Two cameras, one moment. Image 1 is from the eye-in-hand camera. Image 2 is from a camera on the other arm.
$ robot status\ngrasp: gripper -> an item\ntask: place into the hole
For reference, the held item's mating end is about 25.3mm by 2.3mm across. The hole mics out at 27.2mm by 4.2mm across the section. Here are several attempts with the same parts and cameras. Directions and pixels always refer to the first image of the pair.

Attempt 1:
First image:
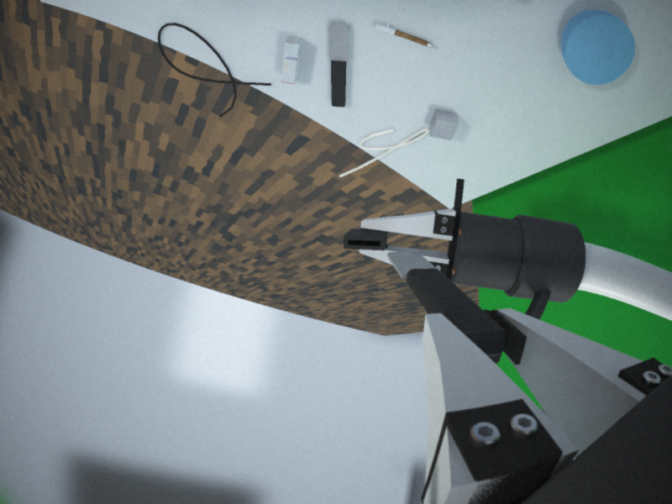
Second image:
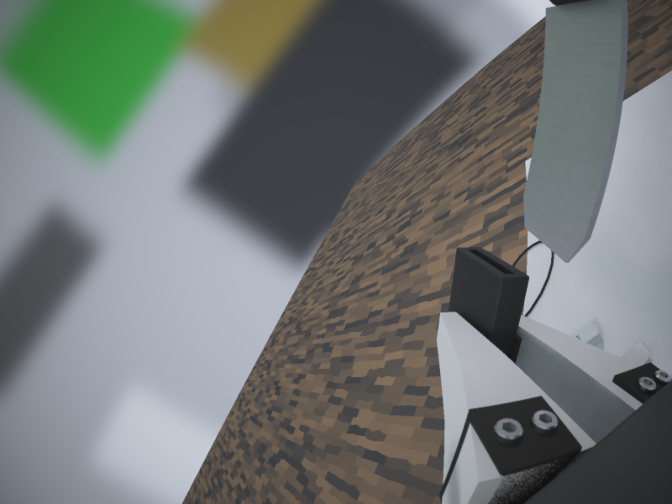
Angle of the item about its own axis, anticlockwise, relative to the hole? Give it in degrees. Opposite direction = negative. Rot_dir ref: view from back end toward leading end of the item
0

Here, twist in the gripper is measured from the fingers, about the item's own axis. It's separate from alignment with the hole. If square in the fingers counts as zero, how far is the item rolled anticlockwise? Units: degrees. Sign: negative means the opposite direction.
0

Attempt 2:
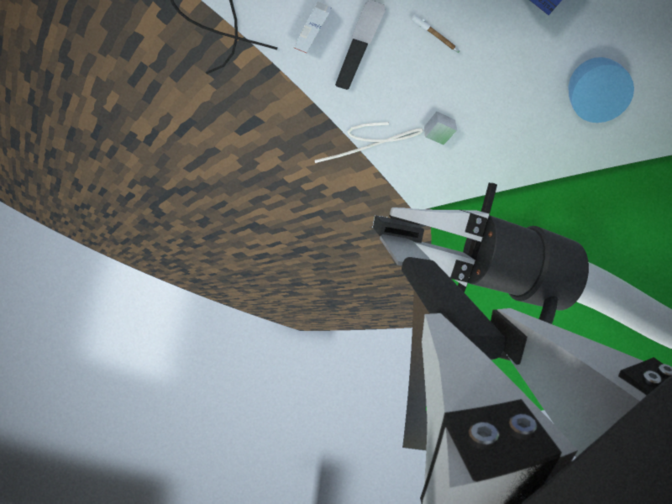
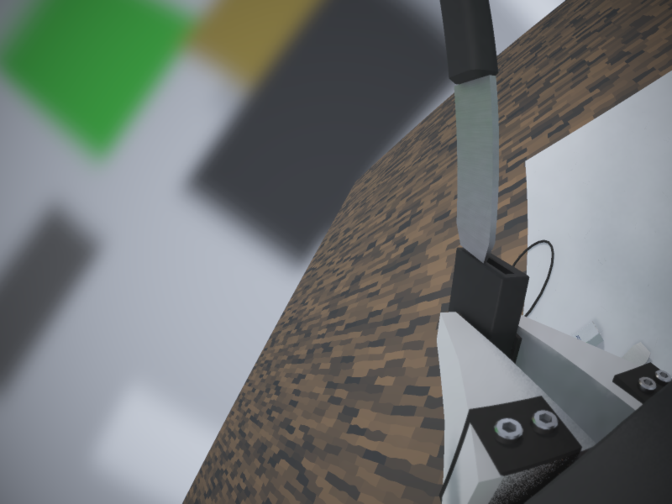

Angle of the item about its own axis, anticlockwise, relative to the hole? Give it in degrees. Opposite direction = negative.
0

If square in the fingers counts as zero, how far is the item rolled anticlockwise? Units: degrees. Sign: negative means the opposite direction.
-10
